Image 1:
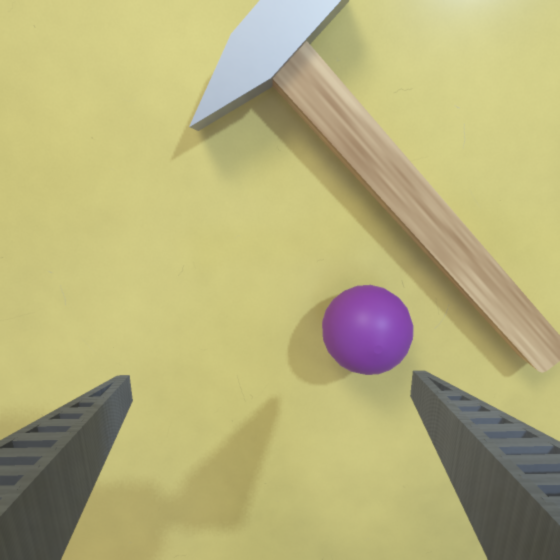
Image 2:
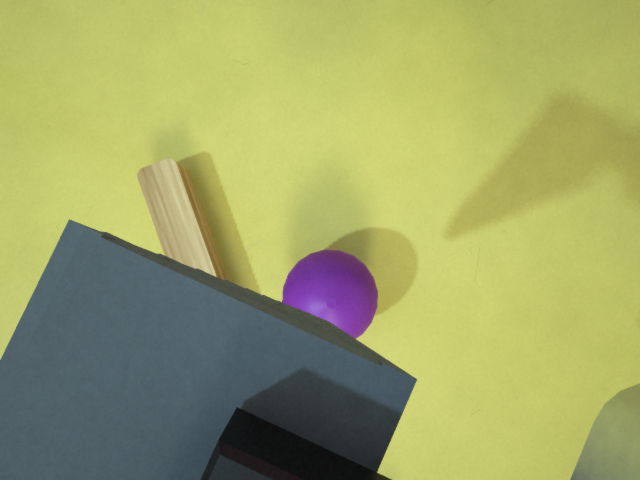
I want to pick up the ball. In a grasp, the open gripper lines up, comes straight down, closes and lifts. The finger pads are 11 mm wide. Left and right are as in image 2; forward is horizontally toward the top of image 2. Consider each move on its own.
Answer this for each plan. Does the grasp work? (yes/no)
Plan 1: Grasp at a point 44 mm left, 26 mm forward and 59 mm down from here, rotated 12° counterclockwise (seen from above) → yes
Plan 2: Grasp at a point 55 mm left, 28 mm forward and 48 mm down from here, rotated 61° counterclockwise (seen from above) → no
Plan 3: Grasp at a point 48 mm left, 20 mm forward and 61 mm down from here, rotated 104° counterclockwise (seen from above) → yes
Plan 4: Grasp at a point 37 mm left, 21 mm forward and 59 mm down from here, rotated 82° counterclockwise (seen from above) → yes
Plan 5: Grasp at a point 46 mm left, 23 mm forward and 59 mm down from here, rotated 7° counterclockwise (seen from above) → yes
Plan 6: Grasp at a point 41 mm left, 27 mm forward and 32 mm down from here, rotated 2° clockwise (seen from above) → no
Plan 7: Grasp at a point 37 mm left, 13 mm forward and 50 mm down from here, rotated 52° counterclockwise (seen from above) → no
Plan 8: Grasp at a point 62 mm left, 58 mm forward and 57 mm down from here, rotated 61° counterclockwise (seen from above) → no
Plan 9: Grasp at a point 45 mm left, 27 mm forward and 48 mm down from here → no
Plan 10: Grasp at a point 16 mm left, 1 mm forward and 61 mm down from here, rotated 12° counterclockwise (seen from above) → no
